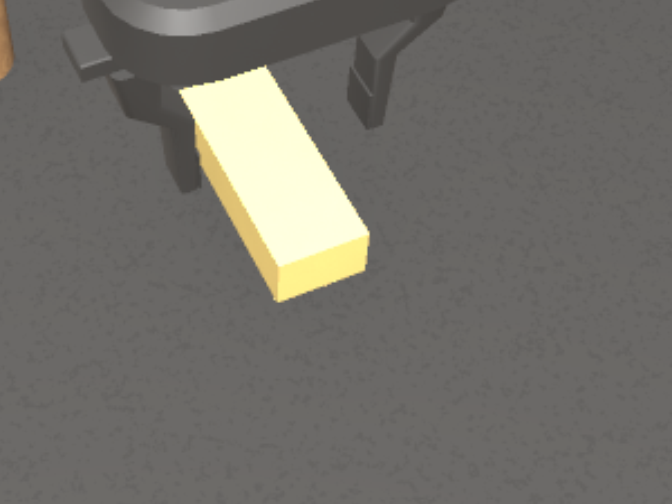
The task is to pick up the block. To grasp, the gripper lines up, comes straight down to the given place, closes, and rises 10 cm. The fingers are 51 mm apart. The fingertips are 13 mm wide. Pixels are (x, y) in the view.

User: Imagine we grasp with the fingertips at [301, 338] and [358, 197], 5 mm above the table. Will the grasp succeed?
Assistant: No.
